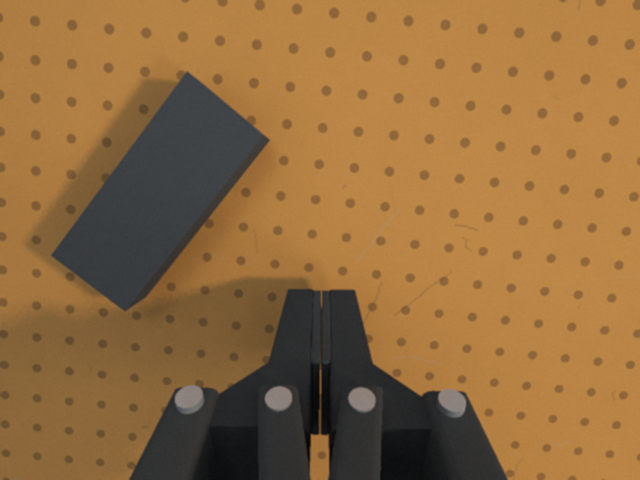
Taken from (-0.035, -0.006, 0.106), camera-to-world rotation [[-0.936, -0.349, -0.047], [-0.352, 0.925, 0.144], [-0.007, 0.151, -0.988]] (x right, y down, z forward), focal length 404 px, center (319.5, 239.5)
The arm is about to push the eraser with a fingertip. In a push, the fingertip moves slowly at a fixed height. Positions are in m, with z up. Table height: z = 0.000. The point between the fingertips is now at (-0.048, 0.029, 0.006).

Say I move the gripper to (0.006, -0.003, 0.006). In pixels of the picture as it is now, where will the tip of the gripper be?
(158, 129)

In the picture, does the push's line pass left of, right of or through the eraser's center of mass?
Right of it

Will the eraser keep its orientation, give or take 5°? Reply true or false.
false
